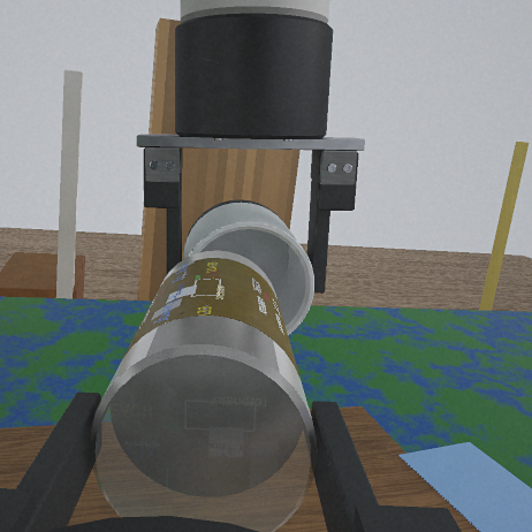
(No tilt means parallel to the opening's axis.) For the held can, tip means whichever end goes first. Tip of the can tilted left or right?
Right
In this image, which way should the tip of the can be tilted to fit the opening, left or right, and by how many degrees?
Left, 2.7 degrees
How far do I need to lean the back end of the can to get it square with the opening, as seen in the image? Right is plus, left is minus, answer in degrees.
2.7°
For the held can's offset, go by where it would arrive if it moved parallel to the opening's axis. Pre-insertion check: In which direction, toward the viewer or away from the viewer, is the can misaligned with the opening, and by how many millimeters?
Away from the viewer, 4 mm
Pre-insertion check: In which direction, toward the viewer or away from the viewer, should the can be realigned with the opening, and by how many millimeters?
Toward the viewer, 4 mm
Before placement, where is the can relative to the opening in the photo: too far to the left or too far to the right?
It's too far to the left.
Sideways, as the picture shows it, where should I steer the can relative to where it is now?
Further right
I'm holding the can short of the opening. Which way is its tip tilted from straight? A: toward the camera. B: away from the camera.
B
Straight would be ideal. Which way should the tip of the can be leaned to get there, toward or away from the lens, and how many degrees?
Toward the lens, 4.3°
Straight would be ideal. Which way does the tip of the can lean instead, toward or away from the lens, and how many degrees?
Away from the lens, 4.3°
